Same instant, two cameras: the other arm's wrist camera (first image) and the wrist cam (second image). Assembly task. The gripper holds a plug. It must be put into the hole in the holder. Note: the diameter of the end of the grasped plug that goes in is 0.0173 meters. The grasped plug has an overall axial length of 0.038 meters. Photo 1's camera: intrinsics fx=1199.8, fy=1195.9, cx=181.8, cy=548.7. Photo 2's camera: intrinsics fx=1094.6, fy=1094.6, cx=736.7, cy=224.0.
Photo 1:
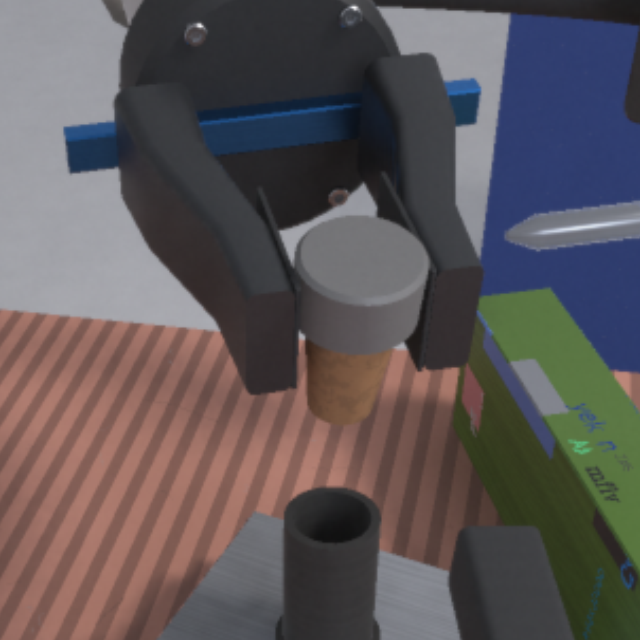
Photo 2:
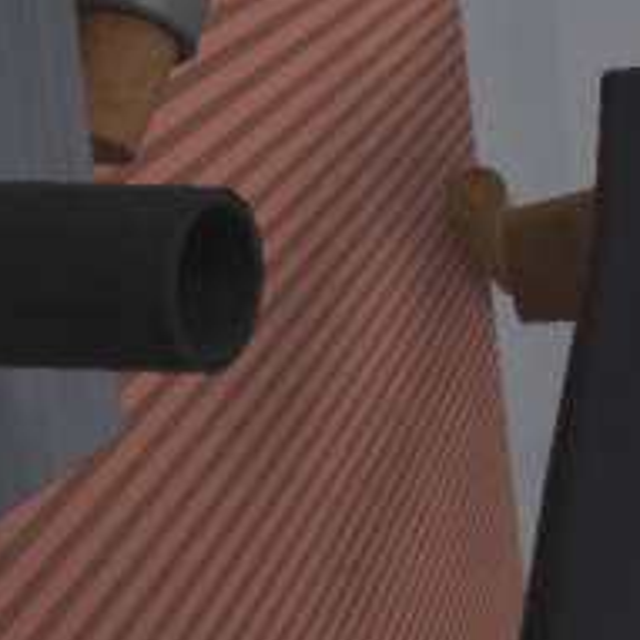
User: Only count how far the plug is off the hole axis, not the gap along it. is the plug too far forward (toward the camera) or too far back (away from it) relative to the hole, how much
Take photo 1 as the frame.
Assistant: too far forward, 3.0 mm
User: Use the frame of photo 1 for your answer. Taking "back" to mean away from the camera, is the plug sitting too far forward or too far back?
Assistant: too far forward
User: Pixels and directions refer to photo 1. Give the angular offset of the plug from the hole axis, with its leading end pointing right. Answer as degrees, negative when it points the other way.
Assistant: -4
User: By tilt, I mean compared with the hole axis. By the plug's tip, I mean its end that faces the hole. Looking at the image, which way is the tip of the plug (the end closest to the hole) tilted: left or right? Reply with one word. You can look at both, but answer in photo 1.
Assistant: left
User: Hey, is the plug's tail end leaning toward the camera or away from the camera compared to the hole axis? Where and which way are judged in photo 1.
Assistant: toward
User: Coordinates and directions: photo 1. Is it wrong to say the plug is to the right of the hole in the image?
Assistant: No
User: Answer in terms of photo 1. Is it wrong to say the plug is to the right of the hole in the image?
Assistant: No
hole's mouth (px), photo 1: (332, 517)
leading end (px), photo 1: (339, 400)
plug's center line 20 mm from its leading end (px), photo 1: (350, 329)
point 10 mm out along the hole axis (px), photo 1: (333, 483)
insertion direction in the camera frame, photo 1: [0.06, 0.74, 0.67]
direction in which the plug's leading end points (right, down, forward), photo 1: [0.00, 0.58, 0.81]
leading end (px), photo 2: (514, 267)
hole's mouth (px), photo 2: (219, 279)
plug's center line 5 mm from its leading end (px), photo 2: (556, 260)
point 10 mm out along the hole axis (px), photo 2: (302, 282)
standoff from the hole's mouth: 34.4 mm
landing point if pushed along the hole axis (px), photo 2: (228, 259)
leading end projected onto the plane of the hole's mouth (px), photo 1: (334, 526)
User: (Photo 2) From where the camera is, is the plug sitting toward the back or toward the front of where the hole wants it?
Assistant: back
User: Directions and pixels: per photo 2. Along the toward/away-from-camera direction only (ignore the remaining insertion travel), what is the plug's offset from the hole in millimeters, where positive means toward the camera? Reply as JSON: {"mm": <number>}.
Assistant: {"mm": -1.9}
